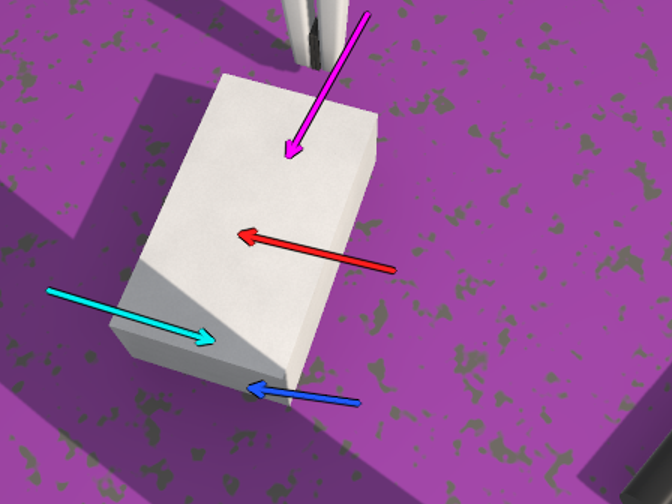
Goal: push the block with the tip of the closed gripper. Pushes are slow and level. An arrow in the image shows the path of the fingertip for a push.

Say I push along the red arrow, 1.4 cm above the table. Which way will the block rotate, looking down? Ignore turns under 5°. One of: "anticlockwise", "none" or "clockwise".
none

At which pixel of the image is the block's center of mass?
[255, 234]

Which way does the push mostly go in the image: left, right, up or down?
left

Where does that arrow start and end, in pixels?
From [393, 270] to [241, 234]
